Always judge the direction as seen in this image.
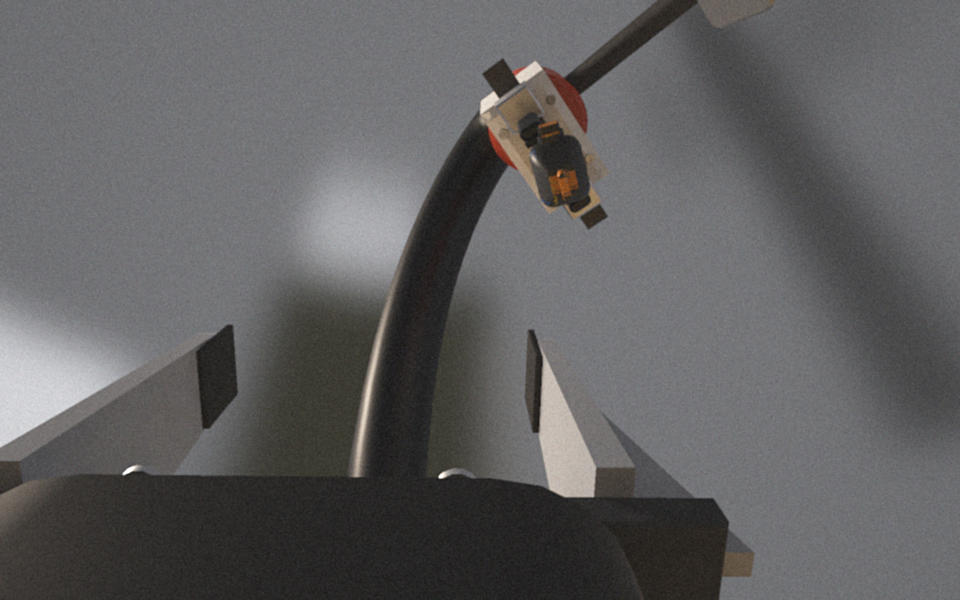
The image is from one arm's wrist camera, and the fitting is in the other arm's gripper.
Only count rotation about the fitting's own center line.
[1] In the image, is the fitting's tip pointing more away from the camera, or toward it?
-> toward
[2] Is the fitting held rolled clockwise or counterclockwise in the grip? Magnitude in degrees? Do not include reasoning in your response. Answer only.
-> clockwise, 18.7°
